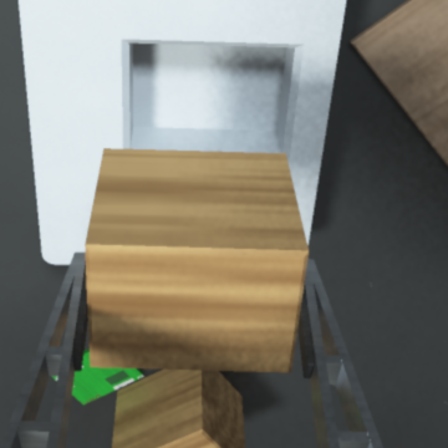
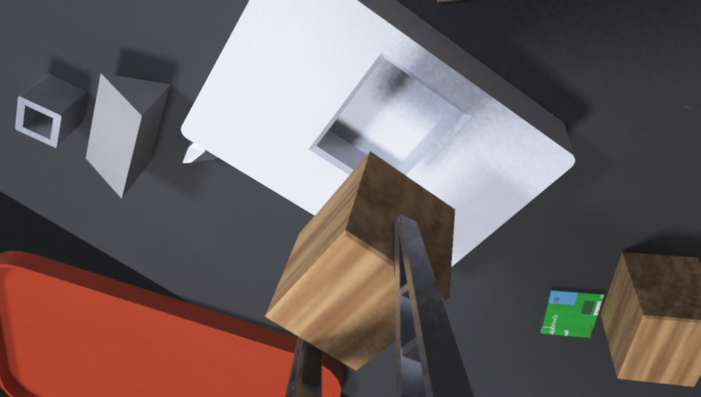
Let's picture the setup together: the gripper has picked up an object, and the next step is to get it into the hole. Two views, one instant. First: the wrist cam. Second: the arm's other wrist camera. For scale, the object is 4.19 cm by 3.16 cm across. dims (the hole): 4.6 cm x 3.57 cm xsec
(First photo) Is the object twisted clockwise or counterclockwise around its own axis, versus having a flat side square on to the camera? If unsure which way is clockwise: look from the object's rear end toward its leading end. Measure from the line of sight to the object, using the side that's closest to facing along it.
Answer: clockwise
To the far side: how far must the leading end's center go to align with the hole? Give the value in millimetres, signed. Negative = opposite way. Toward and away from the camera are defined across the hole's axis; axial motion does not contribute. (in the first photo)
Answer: -4
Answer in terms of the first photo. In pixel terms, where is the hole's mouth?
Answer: (209, 105)
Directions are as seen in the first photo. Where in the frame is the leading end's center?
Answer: (192, 206)
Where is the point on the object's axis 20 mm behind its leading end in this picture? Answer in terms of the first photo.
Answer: (192, 256)
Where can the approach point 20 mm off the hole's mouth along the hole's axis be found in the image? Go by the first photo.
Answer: (210, 141)
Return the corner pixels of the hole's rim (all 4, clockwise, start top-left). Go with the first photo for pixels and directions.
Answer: (128, 45), (296, 50), (282, 160), (129, 155)
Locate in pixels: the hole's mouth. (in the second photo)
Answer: (386, 133)
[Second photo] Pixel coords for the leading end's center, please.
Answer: (373, 220)
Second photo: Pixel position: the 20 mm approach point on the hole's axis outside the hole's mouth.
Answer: (380, 162)
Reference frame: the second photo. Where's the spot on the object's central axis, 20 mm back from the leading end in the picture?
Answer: (362, 262)
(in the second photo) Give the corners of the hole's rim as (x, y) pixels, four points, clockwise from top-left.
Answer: (383, 59), (464, 116), (389, 195), (315, 148)
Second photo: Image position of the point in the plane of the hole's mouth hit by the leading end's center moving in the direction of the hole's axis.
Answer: (387, 147)
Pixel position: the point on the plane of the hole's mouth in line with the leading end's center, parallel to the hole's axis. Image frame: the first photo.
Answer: (191, 116)
